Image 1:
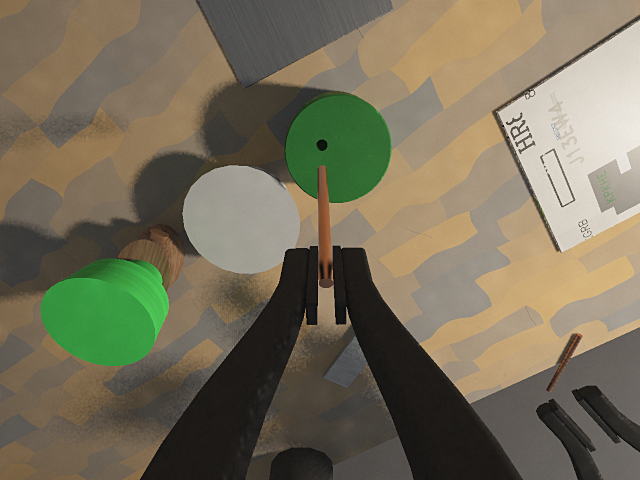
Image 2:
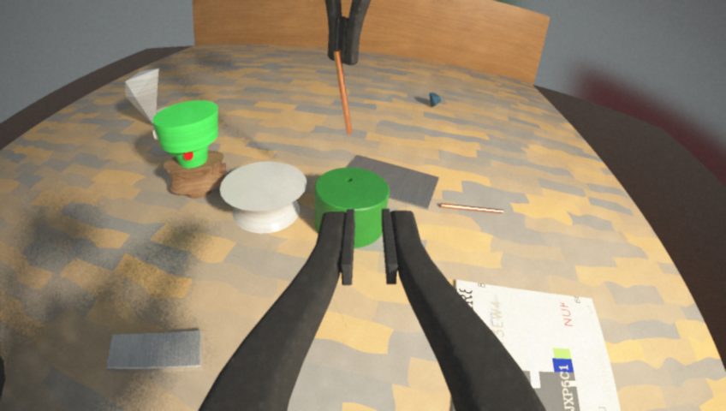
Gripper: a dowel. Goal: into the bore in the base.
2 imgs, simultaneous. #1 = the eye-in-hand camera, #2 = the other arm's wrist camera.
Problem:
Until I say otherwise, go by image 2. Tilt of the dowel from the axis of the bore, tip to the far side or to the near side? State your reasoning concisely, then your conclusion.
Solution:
If it were straight, the dowel would be seen about 65° from end-on
It's seen about 54° from end-on
Its tail end leans 65 - 54 = 11° to the near side, so its tip points to the far side
Answer: Far side

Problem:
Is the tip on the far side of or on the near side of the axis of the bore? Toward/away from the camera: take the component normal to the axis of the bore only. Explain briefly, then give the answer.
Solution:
Tip at [349, 133], bore at [348, 179]
Gap along the axis ≈ 40.8 mm
Pushed straight in, it lands at [345, 181]
Its miss has a component of 1.5 px to the near side
Scale that way ≈ 0.71 px/mm
Offset = 1.5 / 0.71 = 2.1 mm
Answer: Near side

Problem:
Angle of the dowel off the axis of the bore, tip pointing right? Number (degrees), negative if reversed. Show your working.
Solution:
Tip at [349, 133]
50 mm back along its center line: [339, 69]
If it were straight, that would be at [354, 64]
The difference has a component of 14.3 px left
At about 1.58 px/mm, that's 14.3 / 1.58 = 9.1 mm
Its tail end leans asin(9.1 / 50) = 10° that way, so its tip points right
Answer: 10
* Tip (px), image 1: [322, 169]
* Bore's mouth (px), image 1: [321, 145]
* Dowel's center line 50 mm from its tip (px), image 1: [325, 251]
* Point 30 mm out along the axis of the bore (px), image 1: [321, 157]
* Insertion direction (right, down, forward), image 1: [0.01, -0.43, 0.90]
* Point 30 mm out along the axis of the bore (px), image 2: [351, 145]
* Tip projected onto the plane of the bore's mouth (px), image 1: [322, 150]

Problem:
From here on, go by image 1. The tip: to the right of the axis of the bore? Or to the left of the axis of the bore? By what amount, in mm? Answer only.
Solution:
Right, 0.2 mm

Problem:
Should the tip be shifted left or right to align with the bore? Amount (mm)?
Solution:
Left, 0.2 mm
